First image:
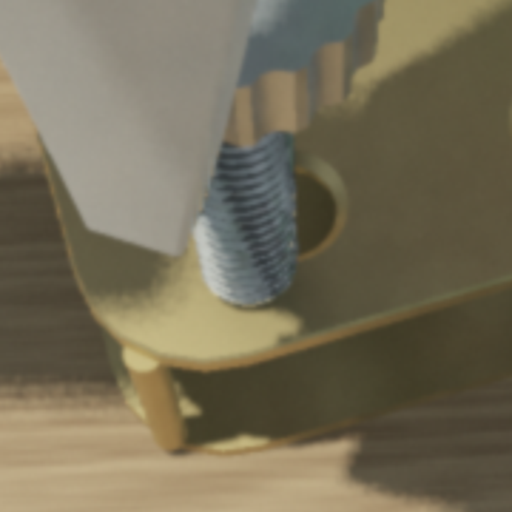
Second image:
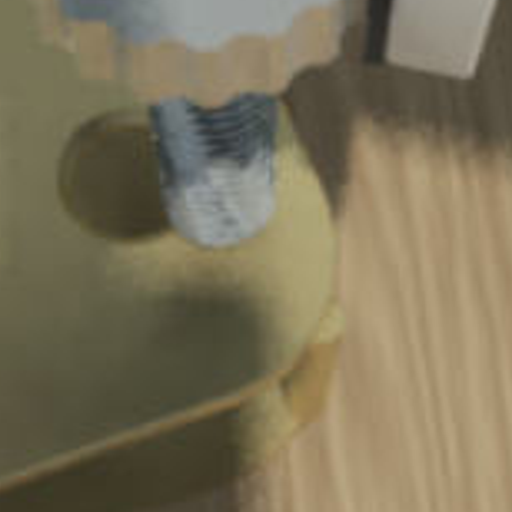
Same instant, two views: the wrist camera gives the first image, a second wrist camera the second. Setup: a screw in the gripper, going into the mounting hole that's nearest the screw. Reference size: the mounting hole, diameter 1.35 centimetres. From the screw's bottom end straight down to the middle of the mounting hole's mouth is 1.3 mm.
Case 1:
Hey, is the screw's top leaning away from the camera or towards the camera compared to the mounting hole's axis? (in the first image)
away
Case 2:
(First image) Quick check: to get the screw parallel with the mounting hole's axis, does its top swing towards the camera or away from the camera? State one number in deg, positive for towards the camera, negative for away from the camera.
2
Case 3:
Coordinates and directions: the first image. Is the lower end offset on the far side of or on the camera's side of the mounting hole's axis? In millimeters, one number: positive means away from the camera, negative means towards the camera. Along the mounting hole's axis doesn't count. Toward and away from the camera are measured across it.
-8.6
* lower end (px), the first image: (249, 265)
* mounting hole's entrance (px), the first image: (282, 205)
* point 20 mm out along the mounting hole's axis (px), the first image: (276, 110)
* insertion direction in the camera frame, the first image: [0.05, 0.36, 0.93]
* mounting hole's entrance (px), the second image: (132, 174)
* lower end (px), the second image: (220, 197)
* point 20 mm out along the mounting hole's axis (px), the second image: (121, 75)
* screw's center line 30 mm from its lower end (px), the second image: (207, 40)
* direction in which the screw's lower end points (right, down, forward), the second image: [0.02, 0.31, 0.95]
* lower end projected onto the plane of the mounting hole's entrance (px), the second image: (220, 202)
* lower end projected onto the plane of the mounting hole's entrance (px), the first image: (250, 270)
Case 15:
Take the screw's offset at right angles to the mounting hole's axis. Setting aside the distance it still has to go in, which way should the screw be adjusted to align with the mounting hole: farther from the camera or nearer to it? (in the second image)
Farther
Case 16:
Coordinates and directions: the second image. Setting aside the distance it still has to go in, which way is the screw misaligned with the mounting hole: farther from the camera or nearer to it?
Nearer
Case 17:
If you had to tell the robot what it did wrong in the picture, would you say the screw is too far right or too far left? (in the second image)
I'd say it's too far right.
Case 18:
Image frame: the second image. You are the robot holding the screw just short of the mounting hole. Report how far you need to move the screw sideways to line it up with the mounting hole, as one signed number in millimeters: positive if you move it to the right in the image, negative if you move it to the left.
-9.1 mm
